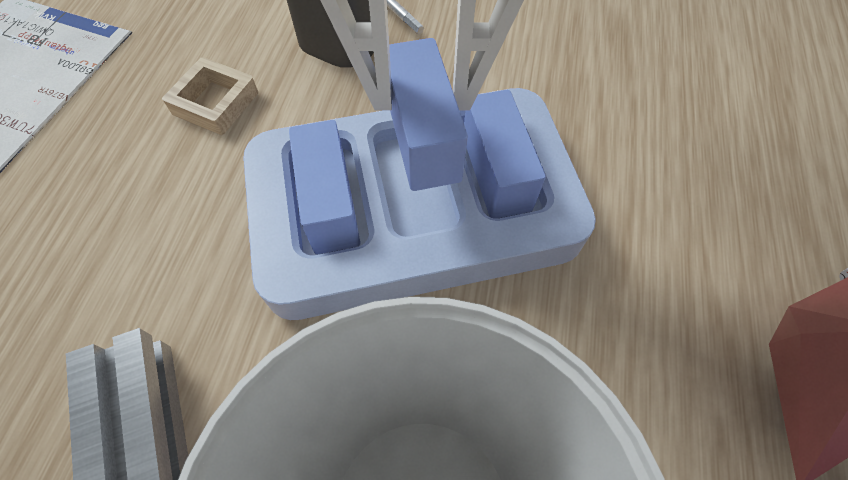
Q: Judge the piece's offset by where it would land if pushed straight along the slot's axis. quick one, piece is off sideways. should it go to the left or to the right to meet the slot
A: to the left
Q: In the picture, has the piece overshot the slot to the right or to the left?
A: It has overshot to the right.
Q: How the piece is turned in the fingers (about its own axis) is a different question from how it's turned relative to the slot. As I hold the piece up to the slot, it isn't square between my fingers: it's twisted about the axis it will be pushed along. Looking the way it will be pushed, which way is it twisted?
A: Counterclockwise
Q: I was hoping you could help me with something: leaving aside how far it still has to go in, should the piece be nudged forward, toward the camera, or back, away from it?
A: forward
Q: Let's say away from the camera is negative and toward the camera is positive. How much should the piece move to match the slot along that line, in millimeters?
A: +0.7 mm
